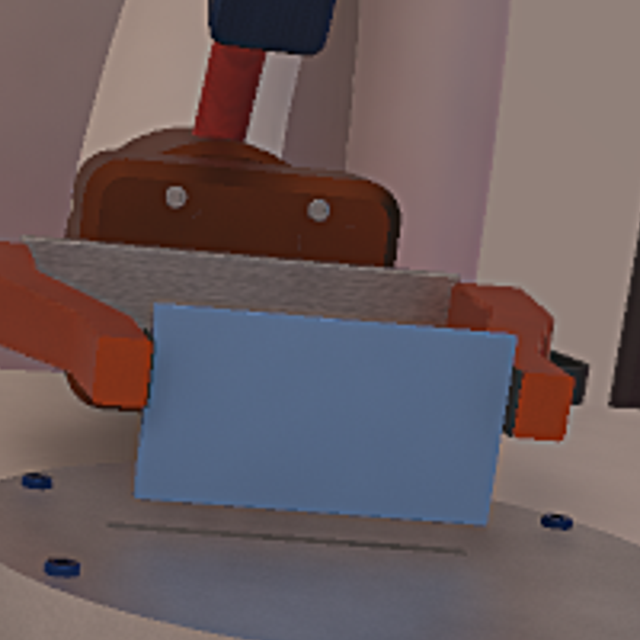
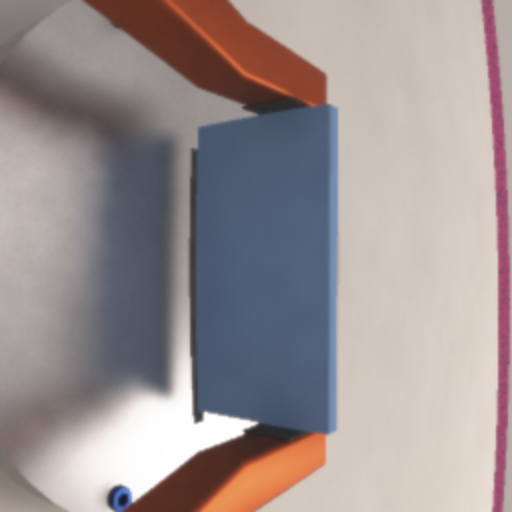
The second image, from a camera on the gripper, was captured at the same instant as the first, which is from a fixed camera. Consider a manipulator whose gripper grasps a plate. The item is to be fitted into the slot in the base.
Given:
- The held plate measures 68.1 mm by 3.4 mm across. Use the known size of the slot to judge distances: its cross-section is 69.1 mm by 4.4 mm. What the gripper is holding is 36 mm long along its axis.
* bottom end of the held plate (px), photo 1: [310, 510]
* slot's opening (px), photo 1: [287, 538]
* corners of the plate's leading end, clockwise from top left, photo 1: [133, 494], [481, 521], [486, 526], [135, 499]
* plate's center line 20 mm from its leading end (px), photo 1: [324, 406]
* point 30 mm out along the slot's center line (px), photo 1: [308, 380]
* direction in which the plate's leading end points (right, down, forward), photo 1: [-0.10, 0.95, 0.31]
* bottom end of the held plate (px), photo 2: [200, 269]
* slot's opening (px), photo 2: [195, 287]
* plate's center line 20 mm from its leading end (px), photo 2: [268, 269]
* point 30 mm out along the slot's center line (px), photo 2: [297, 289]
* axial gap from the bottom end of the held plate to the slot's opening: 4.9 mm
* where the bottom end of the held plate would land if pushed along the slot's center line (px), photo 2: [185, 269]
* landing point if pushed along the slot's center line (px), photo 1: [307, 535]

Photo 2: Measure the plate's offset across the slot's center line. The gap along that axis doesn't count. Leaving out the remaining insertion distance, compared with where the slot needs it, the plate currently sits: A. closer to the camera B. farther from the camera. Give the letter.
A

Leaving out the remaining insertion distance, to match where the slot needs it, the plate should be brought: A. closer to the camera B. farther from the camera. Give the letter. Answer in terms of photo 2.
B

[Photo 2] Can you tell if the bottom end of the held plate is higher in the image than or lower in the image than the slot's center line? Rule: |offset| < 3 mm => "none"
higher
